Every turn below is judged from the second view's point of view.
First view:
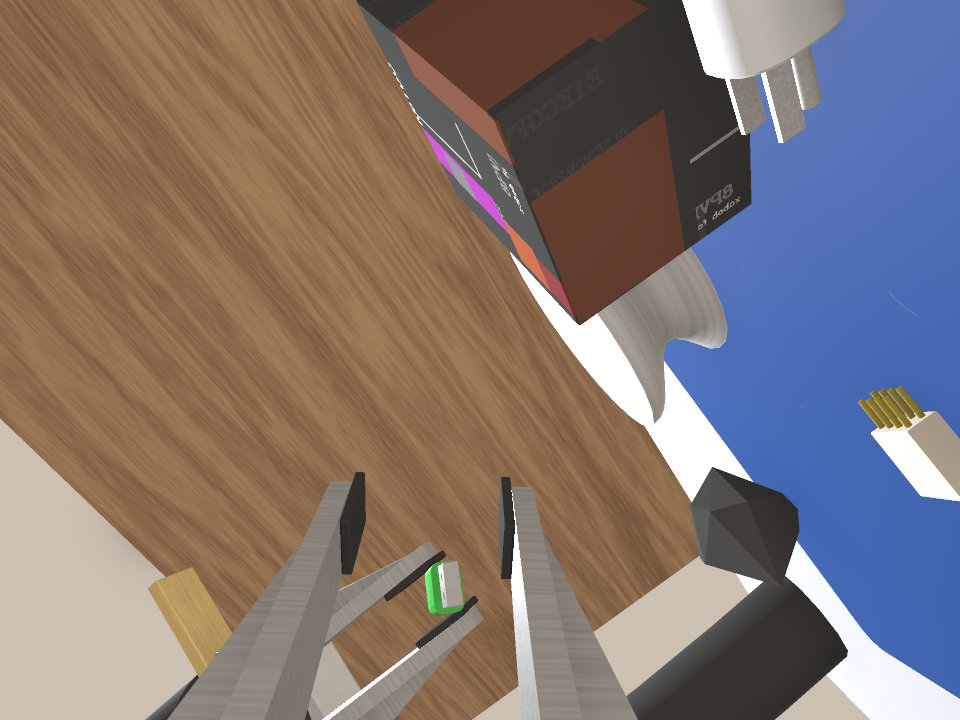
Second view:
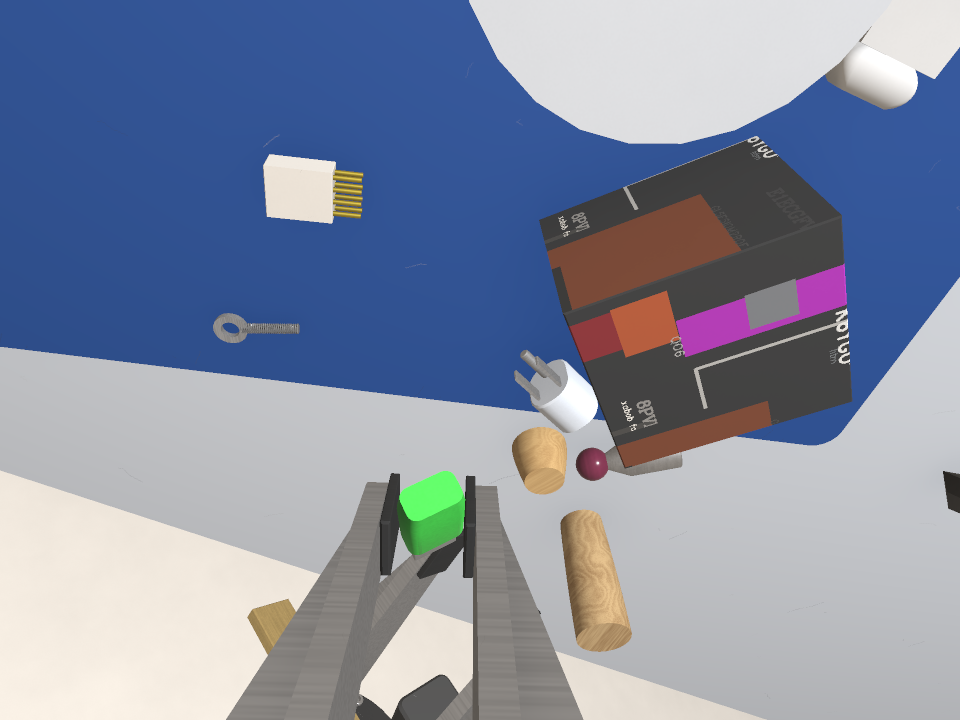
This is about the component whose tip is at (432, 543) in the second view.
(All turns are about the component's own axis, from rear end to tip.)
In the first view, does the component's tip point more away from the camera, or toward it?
toward
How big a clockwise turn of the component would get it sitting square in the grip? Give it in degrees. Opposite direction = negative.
28.8
